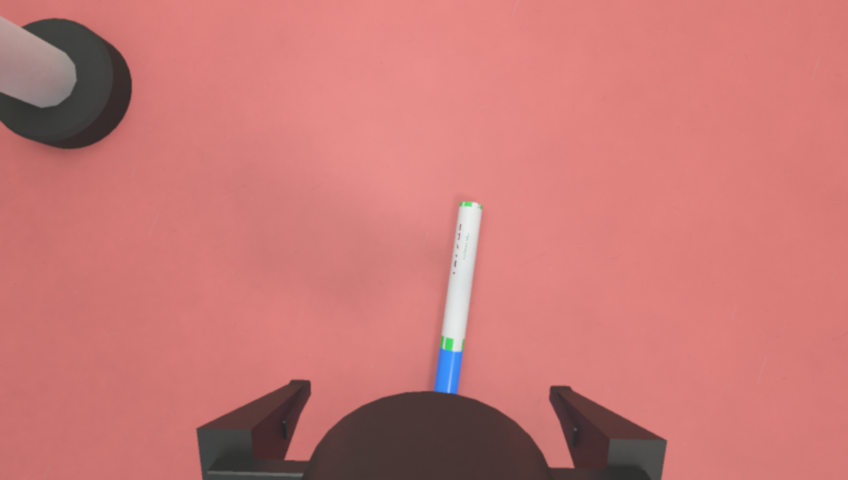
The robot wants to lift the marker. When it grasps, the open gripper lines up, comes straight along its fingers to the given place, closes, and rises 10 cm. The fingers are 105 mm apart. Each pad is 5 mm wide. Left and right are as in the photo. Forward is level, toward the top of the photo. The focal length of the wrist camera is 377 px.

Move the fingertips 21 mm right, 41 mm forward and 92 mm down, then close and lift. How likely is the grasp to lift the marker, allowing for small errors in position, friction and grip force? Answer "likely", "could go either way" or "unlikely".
likely

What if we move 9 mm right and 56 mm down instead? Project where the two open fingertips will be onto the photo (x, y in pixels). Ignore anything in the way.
(357, 356) and (535, 360)

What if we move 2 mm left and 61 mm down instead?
(339, 354) and (513, 358)

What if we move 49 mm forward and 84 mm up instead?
(200, 287) and (659, 296)

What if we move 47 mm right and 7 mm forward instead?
(417, 372) and (657, 377)

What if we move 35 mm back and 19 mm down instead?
(322, 447) and (538, 453)

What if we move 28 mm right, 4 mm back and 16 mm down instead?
(378, 385) and (596, 390)

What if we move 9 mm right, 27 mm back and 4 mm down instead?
(333, 444) and (567, 451)

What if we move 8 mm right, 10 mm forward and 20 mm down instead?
(341, 353) and (552, 358)
